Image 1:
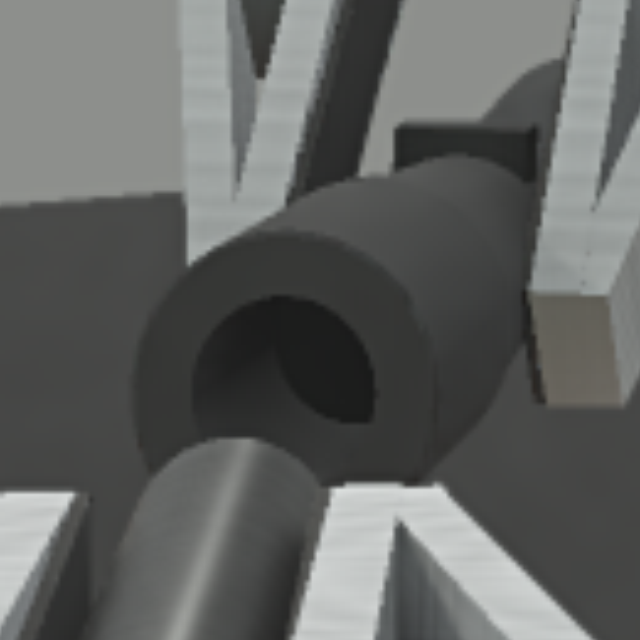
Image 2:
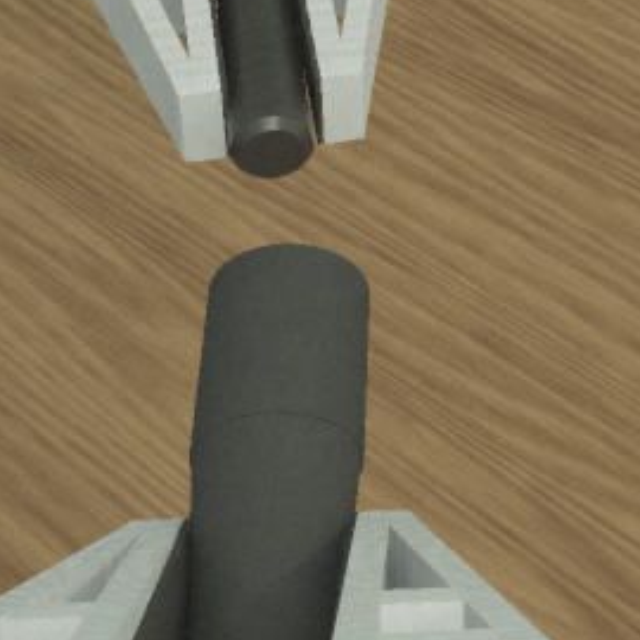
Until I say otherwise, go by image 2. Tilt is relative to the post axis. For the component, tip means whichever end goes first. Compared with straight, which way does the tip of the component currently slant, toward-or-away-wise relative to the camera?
Toward the camera

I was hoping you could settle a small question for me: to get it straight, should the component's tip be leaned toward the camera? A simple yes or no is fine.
No

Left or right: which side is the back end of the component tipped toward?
Left

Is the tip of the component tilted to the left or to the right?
The tip is tilted to the right.
